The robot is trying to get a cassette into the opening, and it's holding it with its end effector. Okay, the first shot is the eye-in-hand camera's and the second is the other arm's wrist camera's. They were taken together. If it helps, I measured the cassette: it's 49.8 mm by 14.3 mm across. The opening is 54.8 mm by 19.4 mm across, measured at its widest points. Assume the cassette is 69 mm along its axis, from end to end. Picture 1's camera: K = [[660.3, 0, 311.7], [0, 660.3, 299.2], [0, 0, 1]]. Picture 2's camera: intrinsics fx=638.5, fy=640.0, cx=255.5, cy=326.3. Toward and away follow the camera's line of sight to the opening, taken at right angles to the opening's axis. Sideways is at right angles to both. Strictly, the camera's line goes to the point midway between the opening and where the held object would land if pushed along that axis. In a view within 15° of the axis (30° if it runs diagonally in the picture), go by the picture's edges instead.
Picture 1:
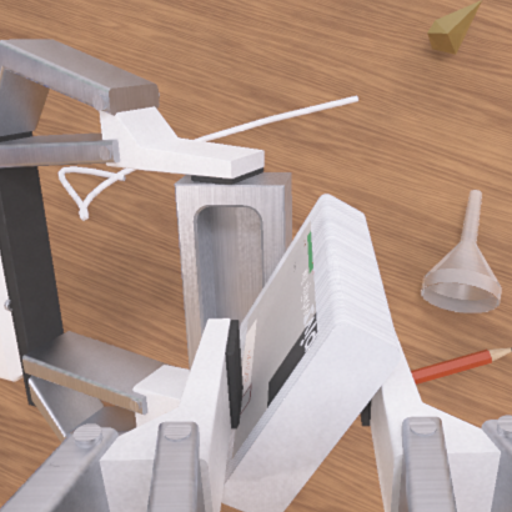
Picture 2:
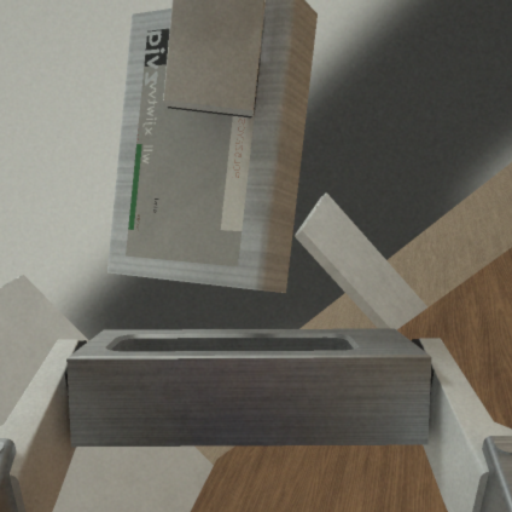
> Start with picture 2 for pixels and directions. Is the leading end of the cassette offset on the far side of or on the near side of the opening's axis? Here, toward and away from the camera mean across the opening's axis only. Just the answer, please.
Far side
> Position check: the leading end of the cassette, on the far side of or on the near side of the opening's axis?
Far side
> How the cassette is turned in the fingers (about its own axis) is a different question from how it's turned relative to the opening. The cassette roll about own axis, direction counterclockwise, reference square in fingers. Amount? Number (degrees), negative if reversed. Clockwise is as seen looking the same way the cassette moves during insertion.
-31
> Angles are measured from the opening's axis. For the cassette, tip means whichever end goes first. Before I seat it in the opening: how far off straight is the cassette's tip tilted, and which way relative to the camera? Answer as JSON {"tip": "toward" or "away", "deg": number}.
{"tip": "toward", "deg": 6}
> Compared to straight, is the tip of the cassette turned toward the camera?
Yes
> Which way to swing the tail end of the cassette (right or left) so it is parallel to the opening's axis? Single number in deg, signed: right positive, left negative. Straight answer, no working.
-7
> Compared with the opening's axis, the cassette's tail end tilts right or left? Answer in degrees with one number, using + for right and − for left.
7
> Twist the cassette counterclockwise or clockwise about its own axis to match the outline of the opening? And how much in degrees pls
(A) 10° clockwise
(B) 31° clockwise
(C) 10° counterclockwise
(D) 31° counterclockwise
D
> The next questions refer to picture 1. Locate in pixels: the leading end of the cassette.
[300, 274]
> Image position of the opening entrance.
[231, 293]
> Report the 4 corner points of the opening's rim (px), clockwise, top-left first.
[195, 207], [259, 208], [264, 372], [206, 370]
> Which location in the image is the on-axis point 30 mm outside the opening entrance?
[210, 334]
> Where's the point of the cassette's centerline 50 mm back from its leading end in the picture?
[302, 375]
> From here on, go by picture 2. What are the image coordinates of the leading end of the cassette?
[193, 282]
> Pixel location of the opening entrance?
[233, 341]
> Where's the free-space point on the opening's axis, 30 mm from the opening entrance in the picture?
[232, 210]
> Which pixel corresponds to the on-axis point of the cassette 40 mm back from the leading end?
[209, 129]
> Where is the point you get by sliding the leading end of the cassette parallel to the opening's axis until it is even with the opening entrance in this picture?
[193, 325]
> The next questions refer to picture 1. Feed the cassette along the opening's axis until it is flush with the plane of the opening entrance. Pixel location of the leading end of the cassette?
[303, 261]
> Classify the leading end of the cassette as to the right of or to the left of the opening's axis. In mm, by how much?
Right, 17 mm
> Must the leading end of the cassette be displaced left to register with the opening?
Yes
